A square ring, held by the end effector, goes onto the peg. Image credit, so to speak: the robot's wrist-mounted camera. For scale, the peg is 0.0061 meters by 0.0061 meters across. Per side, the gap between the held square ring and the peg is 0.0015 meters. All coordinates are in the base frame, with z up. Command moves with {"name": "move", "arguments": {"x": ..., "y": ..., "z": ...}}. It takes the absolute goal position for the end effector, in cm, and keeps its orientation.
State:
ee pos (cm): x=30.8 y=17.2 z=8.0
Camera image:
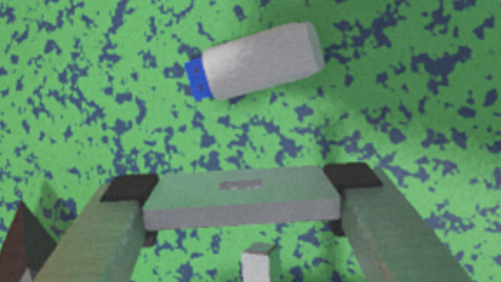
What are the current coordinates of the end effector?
x=30.8 y=17.2 z=8.0
